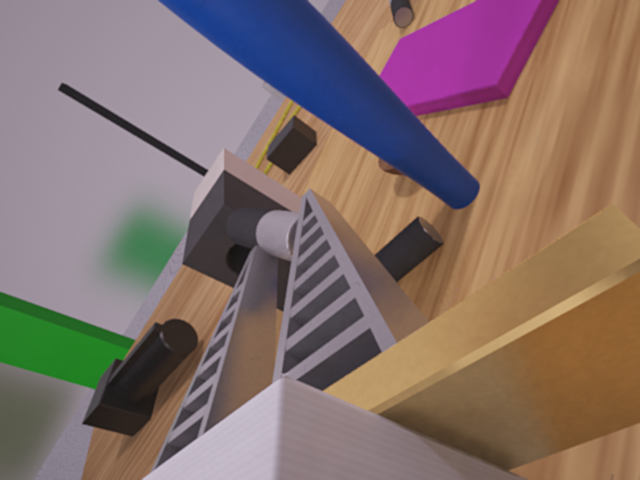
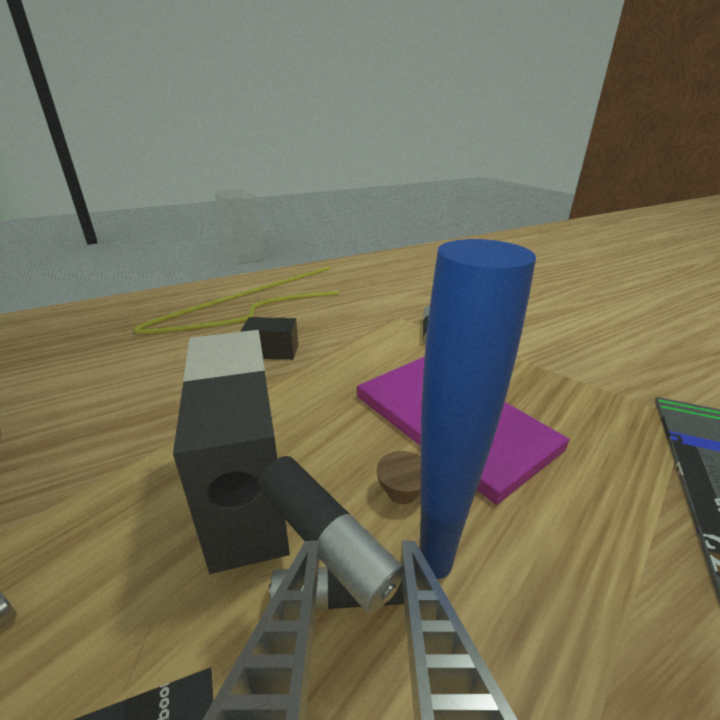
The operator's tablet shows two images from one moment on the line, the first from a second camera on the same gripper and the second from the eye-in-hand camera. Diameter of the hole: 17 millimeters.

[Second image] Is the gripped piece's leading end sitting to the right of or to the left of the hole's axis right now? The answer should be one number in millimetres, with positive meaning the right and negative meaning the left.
14.0
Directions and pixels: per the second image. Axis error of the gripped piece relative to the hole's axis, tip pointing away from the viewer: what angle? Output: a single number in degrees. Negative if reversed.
-3
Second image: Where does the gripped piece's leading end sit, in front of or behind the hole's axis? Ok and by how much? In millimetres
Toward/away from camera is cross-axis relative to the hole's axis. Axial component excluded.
in front, 12.8 mm
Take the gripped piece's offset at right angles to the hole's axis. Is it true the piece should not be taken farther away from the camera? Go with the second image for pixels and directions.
No
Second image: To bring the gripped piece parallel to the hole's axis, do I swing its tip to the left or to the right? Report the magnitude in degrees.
right, 28°
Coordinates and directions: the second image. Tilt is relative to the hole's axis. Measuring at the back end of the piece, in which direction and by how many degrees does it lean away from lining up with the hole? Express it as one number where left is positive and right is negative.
-28°
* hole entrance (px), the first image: (247, 258)
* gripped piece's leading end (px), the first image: (244, 226)
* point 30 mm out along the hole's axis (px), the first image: (252, 302)
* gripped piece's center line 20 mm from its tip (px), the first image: (265, 230)
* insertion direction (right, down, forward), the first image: [-0.21, -0.47, 0.86]
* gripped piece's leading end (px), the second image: (276, 473)
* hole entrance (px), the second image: (234, 491)
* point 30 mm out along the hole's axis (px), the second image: (236, 570)
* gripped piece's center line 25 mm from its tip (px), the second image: (325, 525)
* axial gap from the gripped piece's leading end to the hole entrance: 7.5 mm
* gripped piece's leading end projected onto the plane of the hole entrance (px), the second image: (274, 457)
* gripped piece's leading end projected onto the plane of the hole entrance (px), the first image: (243, 218)
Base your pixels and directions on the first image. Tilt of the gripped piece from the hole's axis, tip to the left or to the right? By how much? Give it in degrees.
left, 20°
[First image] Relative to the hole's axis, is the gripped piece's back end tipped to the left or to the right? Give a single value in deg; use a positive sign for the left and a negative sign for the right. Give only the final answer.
-20
